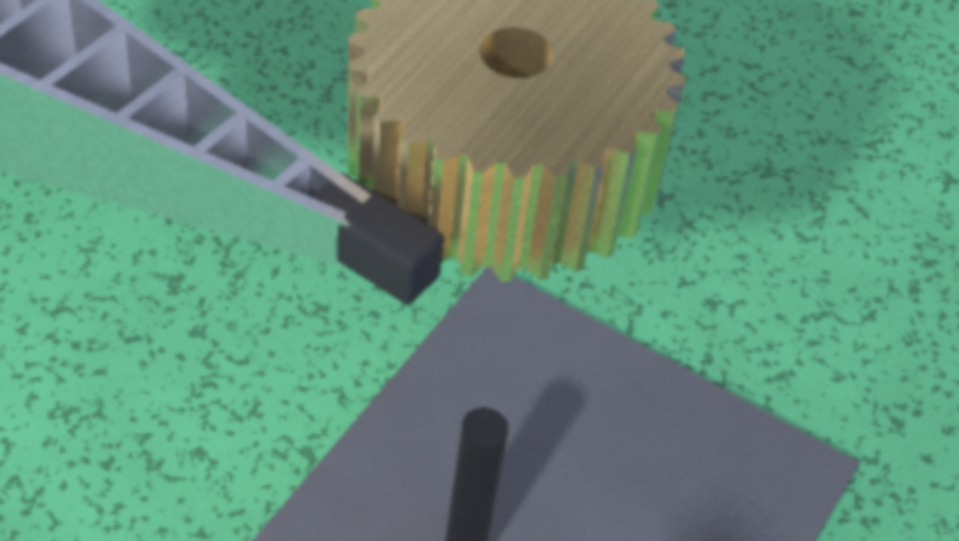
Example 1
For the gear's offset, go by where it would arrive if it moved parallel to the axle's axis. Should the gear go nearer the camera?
No
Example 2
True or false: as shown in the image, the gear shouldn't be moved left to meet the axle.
True
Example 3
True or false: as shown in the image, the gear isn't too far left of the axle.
False
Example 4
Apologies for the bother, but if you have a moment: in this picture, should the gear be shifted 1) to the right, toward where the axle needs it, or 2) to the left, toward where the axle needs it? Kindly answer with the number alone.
1
